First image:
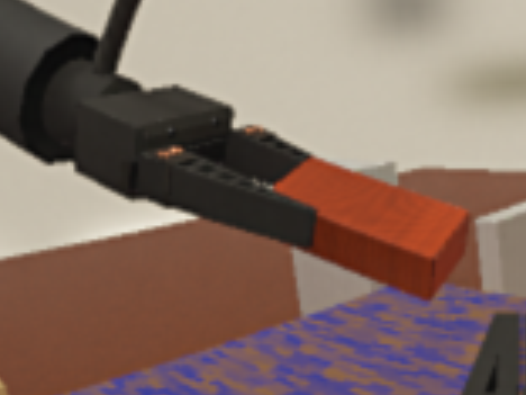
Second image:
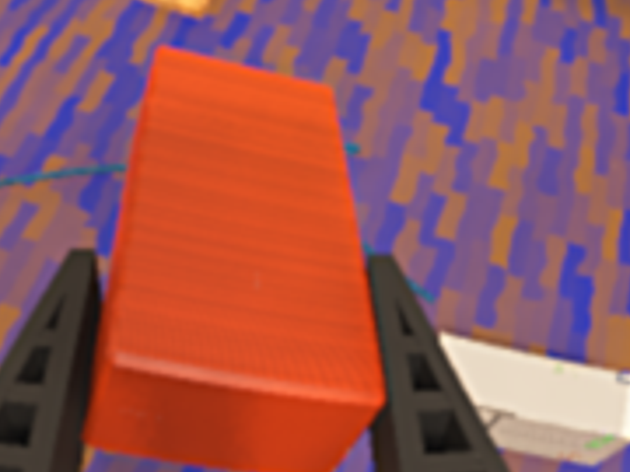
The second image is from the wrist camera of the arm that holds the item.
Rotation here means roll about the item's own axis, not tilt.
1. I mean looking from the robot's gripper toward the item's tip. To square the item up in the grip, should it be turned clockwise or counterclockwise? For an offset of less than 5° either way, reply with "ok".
Counterclockwise

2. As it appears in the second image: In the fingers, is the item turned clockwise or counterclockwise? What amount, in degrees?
15° clockwise
